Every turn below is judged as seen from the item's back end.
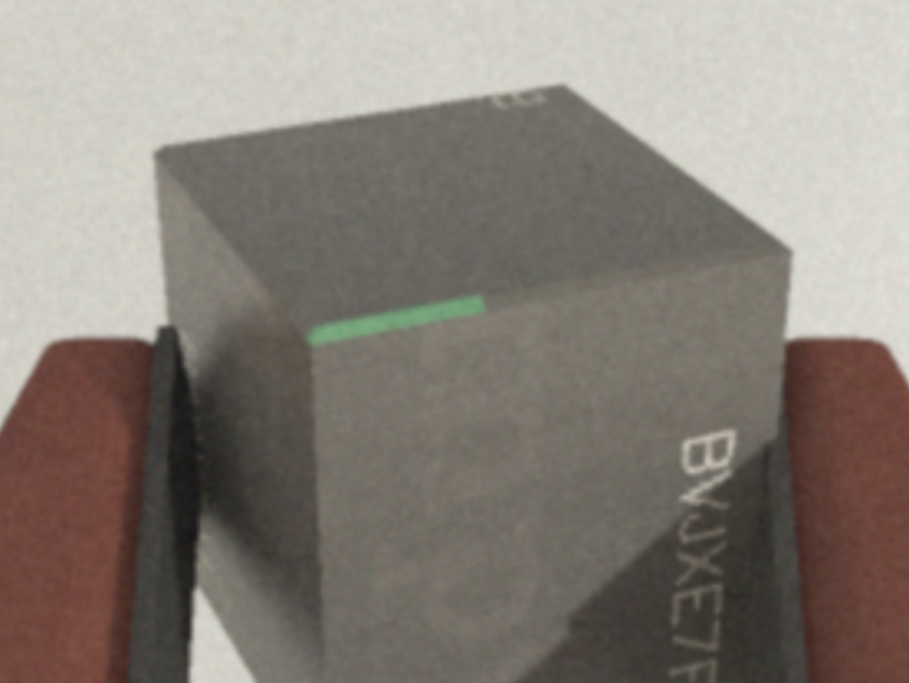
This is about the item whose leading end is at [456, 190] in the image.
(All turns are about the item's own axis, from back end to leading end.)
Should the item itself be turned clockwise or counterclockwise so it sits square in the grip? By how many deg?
counterclockwise, 24 degrees
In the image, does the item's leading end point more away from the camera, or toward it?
toward
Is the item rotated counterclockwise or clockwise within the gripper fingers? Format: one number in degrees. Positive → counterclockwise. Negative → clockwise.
-24
